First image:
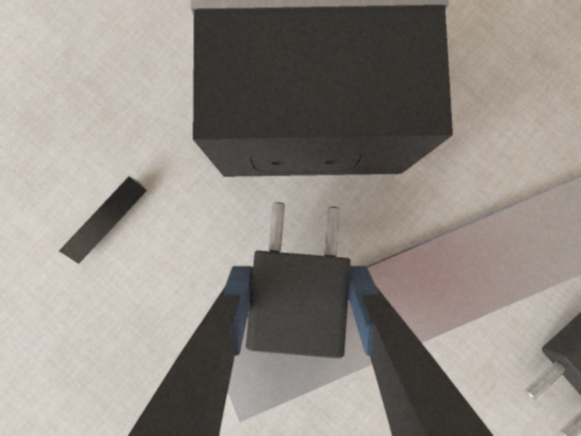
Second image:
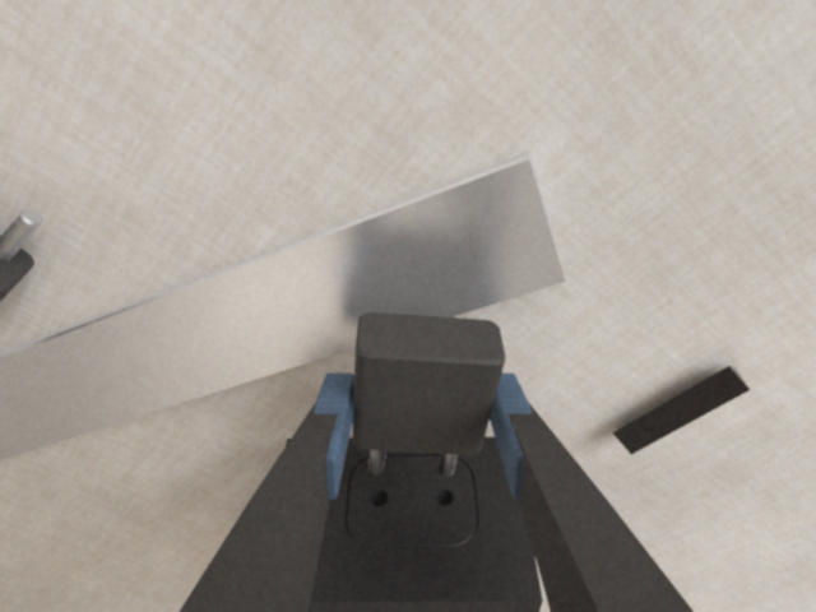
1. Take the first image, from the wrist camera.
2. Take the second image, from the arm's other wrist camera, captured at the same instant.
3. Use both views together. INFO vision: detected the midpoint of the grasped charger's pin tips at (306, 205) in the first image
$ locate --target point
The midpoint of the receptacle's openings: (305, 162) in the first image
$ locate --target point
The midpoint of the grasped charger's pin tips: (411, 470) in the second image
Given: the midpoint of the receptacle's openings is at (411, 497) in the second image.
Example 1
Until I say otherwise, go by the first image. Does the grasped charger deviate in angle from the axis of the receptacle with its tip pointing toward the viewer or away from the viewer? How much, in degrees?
0.3° away
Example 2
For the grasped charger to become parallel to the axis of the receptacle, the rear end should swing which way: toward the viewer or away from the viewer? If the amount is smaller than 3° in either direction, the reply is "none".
none
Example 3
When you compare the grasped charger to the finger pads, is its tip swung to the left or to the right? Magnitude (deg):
4.8° right
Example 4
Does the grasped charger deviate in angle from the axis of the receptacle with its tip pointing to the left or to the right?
right
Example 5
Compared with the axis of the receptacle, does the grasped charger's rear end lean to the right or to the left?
left
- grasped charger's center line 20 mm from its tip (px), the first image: (301, 262)
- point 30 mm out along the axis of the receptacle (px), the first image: (307, 248)
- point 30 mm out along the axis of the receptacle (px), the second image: (410, 431)
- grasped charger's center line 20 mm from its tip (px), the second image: (418, 422)
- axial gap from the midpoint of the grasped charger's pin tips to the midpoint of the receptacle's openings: 15 mm
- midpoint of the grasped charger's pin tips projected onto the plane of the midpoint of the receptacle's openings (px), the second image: (411, 501)
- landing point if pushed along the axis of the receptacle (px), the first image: (305, 162)
